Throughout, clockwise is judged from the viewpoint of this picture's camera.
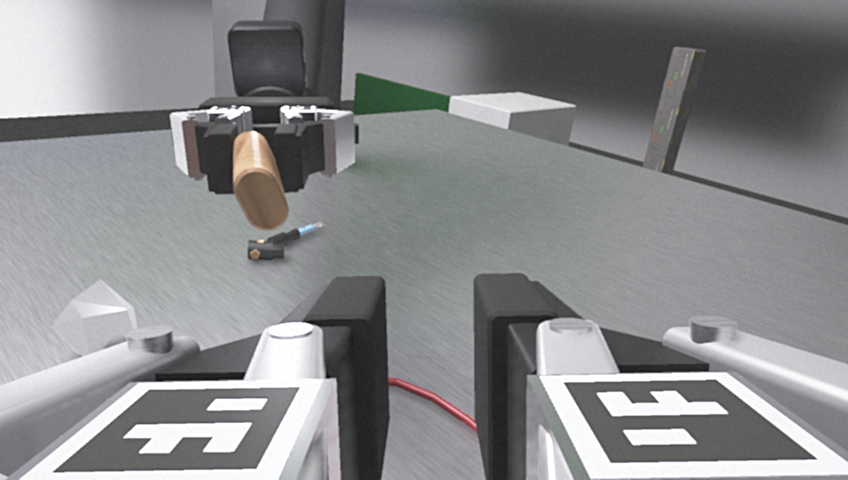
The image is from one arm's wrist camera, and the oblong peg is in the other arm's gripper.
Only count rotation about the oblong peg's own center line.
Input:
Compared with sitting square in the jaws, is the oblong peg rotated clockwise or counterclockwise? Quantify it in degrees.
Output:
Counterclockwise, 20 degrees
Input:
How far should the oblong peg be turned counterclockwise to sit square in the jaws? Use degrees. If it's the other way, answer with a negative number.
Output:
-20
